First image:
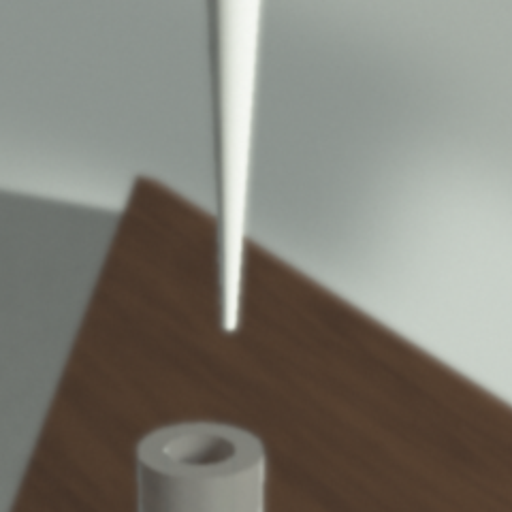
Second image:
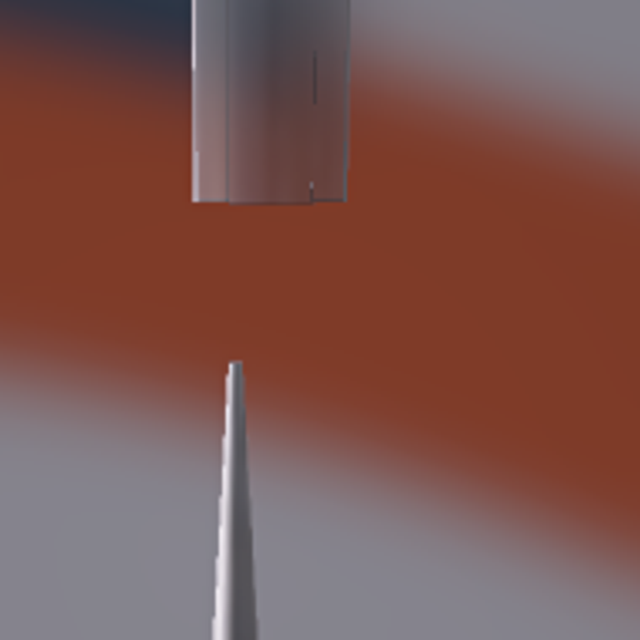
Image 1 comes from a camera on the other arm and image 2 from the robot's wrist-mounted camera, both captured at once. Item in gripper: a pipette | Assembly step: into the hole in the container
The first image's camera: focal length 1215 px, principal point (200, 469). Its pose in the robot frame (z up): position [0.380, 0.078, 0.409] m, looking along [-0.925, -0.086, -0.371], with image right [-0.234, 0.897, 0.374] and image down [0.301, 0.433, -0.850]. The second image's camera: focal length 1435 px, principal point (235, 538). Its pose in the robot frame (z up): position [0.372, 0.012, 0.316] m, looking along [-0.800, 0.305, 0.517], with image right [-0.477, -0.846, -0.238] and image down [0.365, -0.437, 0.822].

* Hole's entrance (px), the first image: (200, 449)
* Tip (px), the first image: (228, 327)
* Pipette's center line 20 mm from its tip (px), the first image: (230, 140)
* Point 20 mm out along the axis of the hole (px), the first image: (200, 283)
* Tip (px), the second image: (235, 362)
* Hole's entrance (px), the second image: (270, 201)
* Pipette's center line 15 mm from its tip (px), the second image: (235, 510)
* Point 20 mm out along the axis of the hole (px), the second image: (269, 409)
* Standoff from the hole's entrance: 15.5 mm
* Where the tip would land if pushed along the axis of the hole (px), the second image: (235, 201)
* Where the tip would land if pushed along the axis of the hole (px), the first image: (227, 455)
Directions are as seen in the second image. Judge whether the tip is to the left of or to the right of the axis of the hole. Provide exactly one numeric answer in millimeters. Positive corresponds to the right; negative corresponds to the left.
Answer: -3.3
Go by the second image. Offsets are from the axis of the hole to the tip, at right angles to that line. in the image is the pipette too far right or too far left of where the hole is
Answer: too far left
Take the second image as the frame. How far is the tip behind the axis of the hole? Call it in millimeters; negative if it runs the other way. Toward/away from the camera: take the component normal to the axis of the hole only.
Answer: 0.9
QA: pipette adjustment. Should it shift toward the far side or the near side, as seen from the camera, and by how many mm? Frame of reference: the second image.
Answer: Near side, 0.9 mm
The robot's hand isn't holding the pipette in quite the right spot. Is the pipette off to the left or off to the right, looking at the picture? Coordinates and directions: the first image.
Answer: It's off to the right.
